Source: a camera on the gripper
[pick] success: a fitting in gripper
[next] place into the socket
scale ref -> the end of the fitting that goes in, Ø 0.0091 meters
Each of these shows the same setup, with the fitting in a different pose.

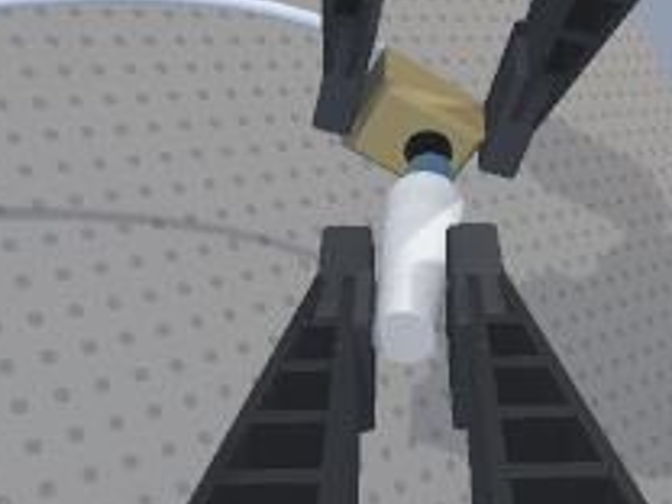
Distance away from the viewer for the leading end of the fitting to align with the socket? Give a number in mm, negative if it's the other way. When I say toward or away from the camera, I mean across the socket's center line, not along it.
2

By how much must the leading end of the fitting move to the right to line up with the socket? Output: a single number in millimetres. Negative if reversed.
0

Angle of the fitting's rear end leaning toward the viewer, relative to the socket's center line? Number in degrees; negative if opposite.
3
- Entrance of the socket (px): (428, 151)
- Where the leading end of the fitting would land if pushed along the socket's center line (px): (428, 143)

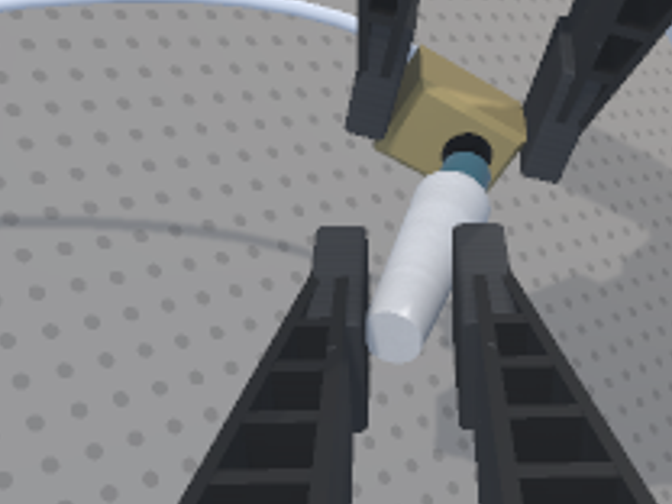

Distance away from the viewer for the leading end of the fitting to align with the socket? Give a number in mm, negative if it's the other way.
-1

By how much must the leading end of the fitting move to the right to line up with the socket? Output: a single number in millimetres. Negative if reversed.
0

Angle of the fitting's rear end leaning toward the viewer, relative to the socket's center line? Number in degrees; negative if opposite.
3
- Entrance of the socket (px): (466, 155)
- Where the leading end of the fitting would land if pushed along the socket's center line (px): (465, 162)

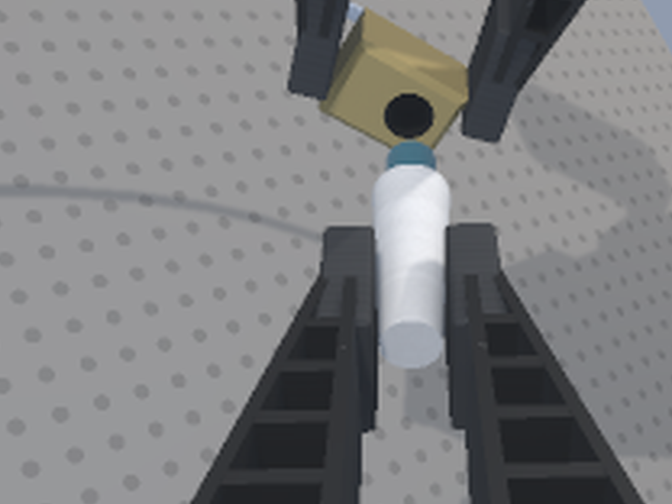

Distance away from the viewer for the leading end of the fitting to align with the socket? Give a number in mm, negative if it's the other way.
-4

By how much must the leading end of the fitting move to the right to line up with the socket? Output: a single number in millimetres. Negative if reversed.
0

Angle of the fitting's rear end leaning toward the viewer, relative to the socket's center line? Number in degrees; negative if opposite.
-1
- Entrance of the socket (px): (408, 116)
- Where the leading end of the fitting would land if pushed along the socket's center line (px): (410, 134)

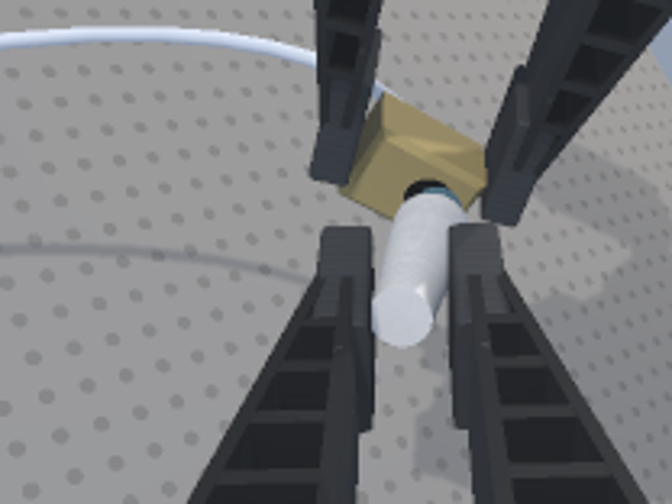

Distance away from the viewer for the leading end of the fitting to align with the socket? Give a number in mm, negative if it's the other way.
0

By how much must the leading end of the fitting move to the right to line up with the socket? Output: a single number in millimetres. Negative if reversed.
-2

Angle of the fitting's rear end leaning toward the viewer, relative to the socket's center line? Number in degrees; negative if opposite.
15
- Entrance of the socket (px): (428, 200)
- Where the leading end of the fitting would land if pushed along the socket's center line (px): (437, 198)

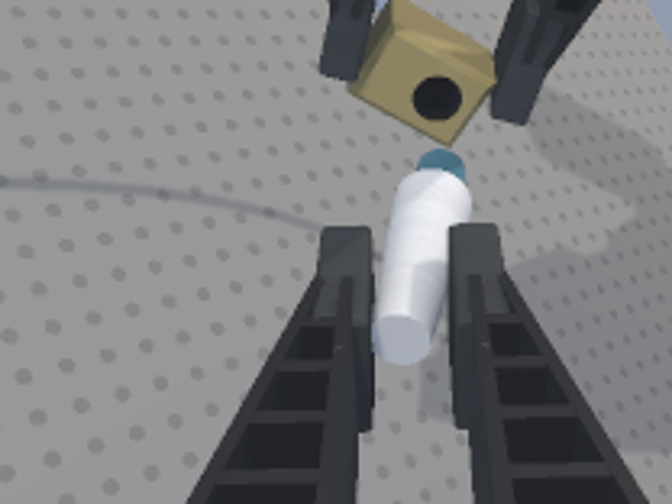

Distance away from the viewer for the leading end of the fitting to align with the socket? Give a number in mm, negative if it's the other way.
-7

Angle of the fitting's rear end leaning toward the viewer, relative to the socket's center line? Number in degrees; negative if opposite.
1
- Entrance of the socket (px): (437, 99)
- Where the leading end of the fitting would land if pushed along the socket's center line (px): (438, 134)

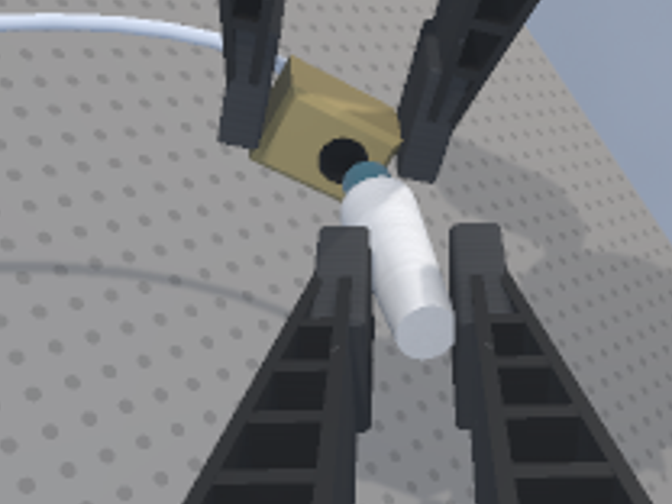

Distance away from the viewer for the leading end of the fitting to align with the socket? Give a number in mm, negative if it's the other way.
-3

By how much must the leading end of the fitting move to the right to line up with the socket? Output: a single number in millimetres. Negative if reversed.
-4

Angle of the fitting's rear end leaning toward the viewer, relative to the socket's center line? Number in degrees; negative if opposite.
2
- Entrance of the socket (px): (343, 161)
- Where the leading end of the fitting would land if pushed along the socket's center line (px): (364, 171)

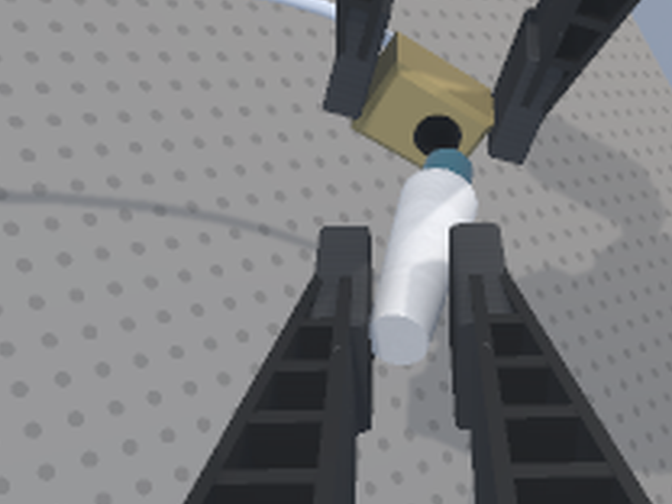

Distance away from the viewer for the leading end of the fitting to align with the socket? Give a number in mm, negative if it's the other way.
1

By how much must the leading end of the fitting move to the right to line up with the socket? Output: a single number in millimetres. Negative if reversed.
-2

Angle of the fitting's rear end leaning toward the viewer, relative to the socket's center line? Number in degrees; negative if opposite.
1
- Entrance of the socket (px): (437, 136)
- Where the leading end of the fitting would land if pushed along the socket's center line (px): (445, 130)
